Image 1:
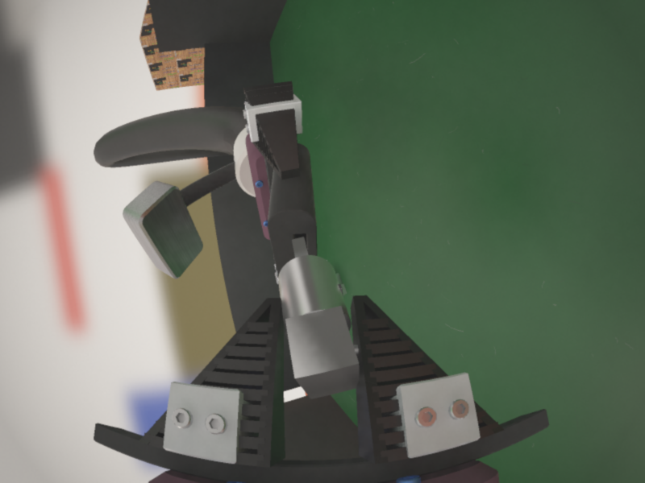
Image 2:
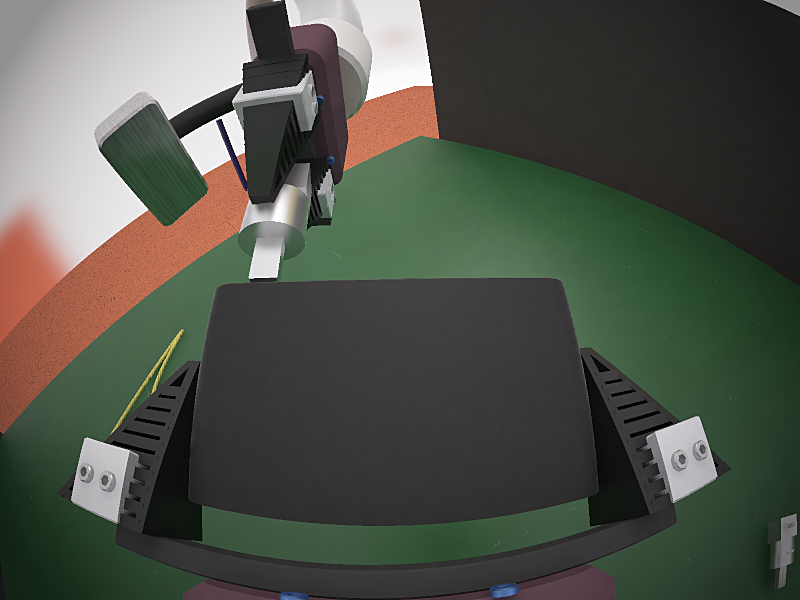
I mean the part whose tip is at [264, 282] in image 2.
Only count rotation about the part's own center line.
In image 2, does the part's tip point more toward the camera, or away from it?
Toward

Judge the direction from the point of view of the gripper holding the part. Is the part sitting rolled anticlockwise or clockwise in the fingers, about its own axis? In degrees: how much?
Anticlockwise, 7.4°

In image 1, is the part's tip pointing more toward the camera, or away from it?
Away

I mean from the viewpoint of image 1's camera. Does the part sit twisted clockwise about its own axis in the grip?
No
